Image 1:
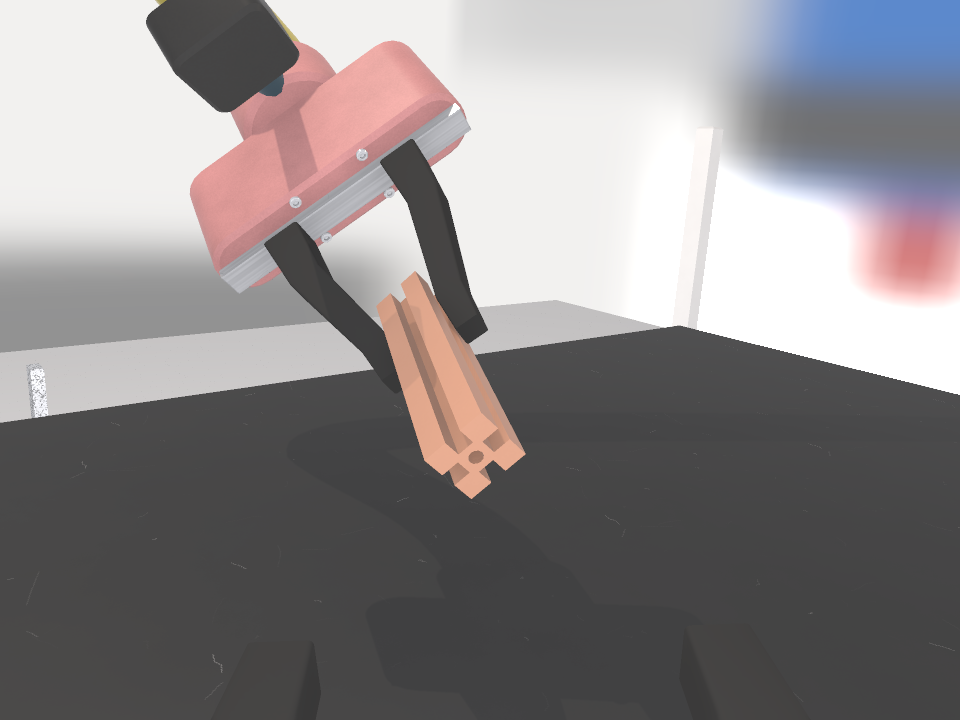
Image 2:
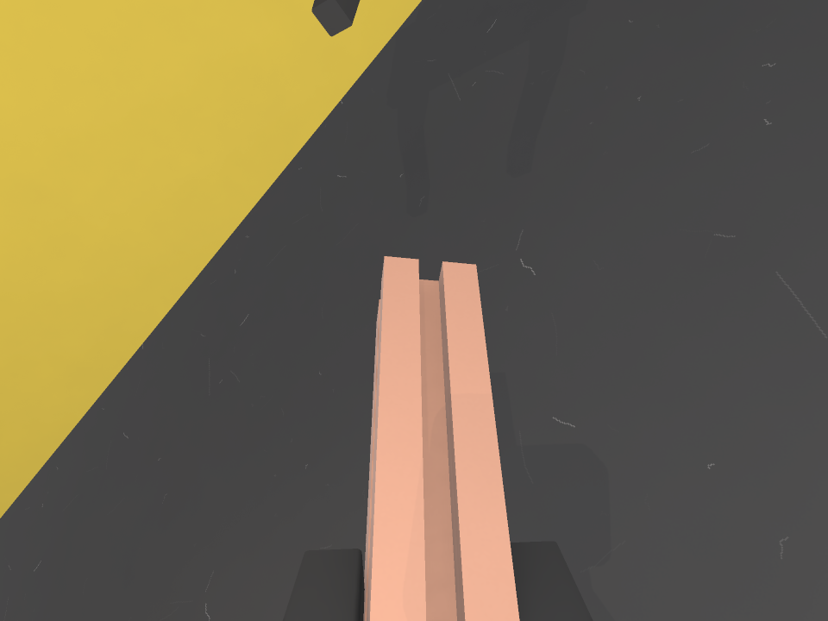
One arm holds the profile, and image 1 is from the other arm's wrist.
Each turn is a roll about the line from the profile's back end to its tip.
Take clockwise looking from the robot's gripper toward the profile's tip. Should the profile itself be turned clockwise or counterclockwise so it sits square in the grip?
counterclockwise
